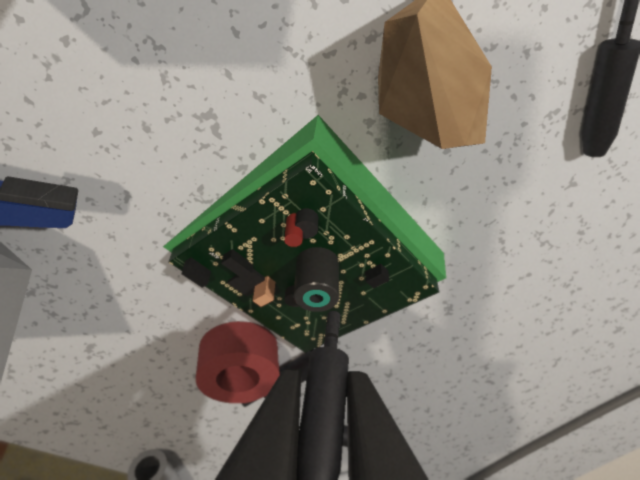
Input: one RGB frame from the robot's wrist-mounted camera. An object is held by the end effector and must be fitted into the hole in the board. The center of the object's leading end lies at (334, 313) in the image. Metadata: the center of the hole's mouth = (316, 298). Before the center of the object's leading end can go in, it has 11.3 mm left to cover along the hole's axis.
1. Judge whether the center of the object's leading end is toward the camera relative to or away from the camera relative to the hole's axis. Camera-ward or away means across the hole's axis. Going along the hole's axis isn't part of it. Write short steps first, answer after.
Leading end at (334, 313), hole at (316, 298)
Gap along the axis ≈ 11.3 mm
Pushed straight in, it lands at (333, 282)
Its miss has a component of 16.6 px toward the camera
Scale that way ≈ 2.16 px/mm
Offset = 16.6 / 2.16 = 7.7 mm
Answer: Toward

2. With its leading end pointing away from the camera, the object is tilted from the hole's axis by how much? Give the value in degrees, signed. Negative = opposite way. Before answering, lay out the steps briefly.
If it were straight, the object would be seen about 53° from end-on
It's seen about 52° from end-on
Its tail end leans 53 - 52 = 1° toward the camera, so its leading end points away from the camera
Answer: 1

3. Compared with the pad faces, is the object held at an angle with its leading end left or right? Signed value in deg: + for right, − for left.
5

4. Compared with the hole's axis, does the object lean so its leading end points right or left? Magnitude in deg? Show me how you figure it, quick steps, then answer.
Leading end at (334, 313)
30 mm back along its center line: (322, 418)
If it were straight, that would be at (334, 420)
The difference has a component of 12.0 px left
At about 4.39 px/mm, that's 12.0 / 4.39 = 2.7 mm
Its tail end leans asin(2.7 / 30) = 5° that way, so its leading end points right
Answer: 5° right

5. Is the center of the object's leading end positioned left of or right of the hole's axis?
Right

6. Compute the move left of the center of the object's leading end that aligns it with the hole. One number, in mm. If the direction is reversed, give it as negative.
5.1

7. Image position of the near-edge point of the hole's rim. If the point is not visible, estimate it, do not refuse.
(316, 294)

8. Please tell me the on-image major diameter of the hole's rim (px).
14

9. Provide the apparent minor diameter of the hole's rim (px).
9

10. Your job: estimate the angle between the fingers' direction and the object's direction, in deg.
5

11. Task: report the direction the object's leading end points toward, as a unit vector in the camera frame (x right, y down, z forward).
[0.11, -0.68, 0.72]

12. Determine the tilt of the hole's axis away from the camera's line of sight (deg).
51

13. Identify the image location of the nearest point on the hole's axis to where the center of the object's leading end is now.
(315, 329)
